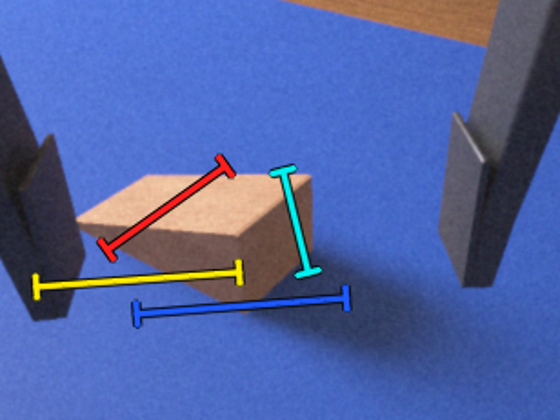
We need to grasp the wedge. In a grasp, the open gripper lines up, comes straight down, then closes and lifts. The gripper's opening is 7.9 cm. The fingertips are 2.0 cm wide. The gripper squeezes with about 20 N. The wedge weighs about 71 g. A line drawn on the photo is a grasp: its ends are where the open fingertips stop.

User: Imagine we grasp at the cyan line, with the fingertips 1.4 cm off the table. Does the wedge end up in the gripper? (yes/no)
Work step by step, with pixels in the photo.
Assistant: Open fingertips: (283, 171) and (308, 272)
Way in: clear.
The fingers overlap it by 2.6 cm from their tips.
They meet a corner or a slope.
That's too steep for friction to hold.
Answer: no
